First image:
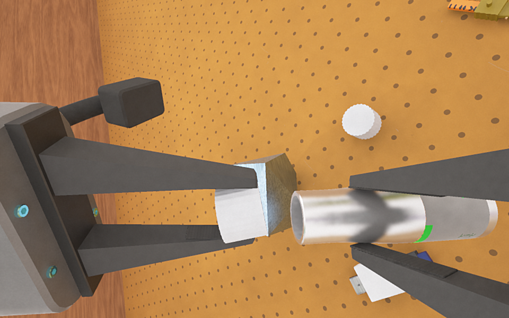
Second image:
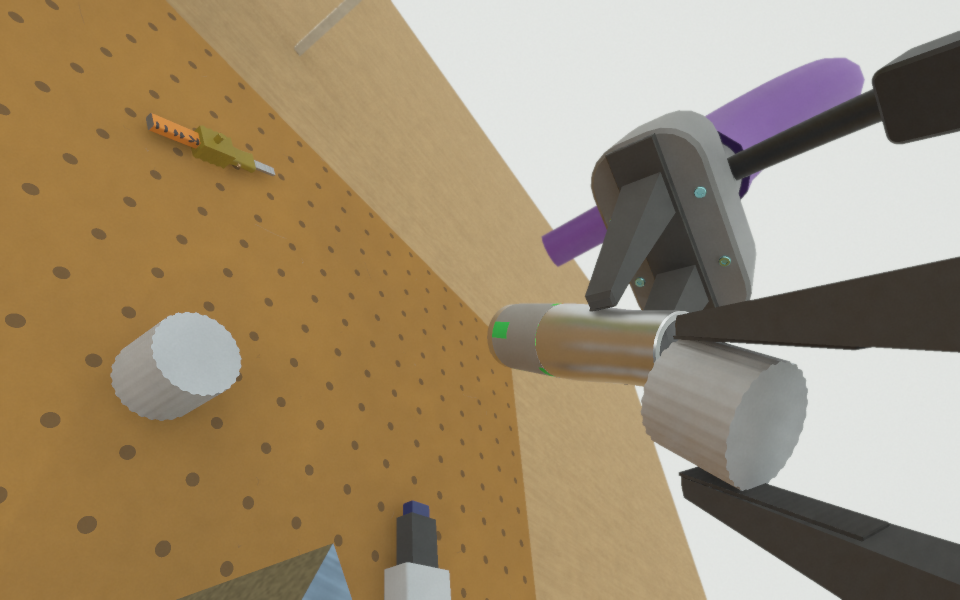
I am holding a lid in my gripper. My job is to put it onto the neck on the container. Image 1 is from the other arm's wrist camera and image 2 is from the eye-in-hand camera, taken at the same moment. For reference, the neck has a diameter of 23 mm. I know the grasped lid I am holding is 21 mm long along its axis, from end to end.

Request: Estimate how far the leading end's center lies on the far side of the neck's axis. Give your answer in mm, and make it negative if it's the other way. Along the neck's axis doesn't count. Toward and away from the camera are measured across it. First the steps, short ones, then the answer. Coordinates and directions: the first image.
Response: The first image: leading end at [262, 206], neck at [296, 217]
The second image: leading end at [682, 391], neck at [682, 351]
Let g be the gap along the axis, d the offset away from the first image's camera, and s the offset downward in the first image
s ≈ -5.7 mm
In the first image it looks 16.5 mm out along the axis: 0.97 g + 0.25 d + 0.01 s = 16.5
In the second image it looks 9.3 mm across the axis (down is positive): 0.75 d + 0.66 s = 9.3
Solving: g = 12.6 mm, d = 17.4 mm
Answer: 17.4
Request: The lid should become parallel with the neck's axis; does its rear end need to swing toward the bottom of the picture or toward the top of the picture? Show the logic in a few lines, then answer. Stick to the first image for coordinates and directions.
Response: Leading end at [262, 206]
20 mm back along its center line: [223, 214]
If it were straight, that would be at [222, 208]
The difference has a component of 5.9 px toward the bottom of the picture
At about 2.05 px/mm, that's 5.9 / 2.05 = 2.9 mm
Its rear end leans asin(2.9 / 20) = 8° that way, so its leading end points toward the top of the picture
Answer: Up
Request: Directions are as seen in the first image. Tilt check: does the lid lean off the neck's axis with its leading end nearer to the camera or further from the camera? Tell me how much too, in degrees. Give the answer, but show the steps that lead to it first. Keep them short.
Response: If it were straight, the lid would be seen about 83° from end-on
It's seen about 91° from end-on
Its rear end leans 91 - 83 = 8° further from the camera, so its leading end points nearer to the camera
Answer: Nearer, 8°
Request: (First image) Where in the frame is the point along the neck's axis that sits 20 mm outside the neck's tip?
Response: [251, 219]
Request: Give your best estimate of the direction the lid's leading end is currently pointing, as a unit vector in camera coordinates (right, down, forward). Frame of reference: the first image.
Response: [0.98, -0.20, 0.01]
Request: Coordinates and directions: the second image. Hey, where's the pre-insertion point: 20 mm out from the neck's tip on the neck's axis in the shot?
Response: [753, 358]
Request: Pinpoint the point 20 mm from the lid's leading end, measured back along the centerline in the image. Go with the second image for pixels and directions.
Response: [765, 425]
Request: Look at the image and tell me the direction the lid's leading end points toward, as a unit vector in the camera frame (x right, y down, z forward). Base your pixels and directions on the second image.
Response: [-0.49, -0.19, 0.85]
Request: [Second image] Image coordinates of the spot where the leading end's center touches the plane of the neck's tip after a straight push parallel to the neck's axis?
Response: [641, 383]
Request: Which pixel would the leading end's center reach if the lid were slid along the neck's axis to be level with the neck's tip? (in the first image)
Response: [286, 205]
